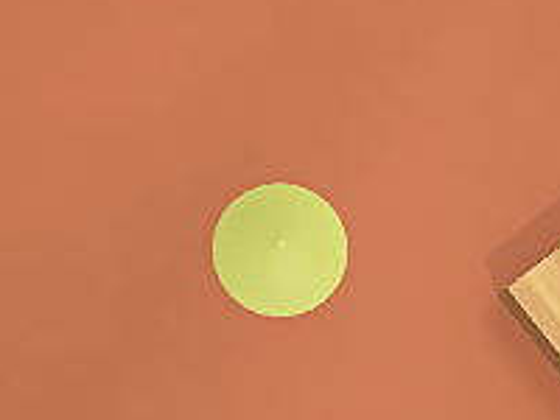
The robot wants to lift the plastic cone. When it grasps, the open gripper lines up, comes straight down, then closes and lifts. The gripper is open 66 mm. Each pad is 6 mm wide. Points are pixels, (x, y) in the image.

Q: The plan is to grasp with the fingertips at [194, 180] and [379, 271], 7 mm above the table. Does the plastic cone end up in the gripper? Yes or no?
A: No
